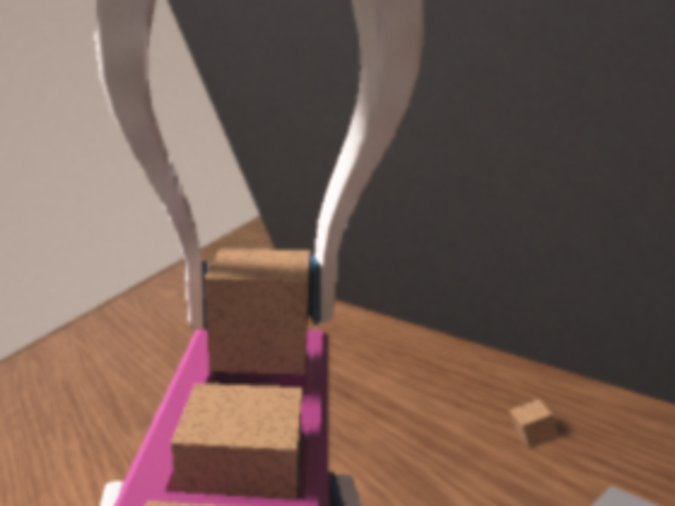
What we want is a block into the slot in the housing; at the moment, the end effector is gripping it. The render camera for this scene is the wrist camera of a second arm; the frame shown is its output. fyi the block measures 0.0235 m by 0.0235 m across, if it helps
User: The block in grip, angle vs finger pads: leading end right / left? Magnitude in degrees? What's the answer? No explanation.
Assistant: 0°

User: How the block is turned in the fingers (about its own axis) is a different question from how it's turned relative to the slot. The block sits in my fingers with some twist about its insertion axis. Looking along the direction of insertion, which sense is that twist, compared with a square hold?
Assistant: Clockwise

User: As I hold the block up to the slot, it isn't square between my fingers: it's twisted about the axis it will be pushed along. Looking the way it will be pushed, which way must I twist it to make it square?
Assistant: Counterclockwise

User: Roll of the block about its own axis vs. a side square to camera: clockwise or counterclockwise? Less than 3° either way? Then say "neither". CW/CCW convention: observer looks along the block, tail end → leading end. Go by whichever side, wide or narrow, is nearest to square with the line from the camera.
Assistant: Clockwise

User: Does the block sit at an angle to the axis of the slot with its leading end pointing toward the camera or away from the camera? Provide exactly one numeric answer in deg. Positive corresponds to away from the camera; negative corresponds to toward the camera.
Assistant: 0

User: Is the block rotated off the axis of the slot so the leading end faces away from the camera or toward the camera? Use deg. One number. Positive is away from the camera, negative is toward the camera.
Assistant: 0
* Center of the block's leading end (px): [260, 352]
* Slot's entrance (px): [261, 368]
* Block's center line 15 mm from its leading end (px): [260, 298]
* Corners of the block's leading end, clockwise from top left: [223, 333], [307, 335], [304, 375], [208, 371]
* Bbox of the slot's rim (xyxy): [207, 347, 309, 392]
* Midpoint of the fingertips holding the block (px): [260, 322]
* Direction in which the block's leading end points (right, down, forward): [0.02, 0.89, 0.45]

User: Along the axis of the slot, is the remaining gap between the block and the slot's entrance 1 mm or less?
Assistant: No
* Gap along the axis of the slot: 4.8 mm
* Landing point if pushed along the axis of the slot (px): [261, 369]
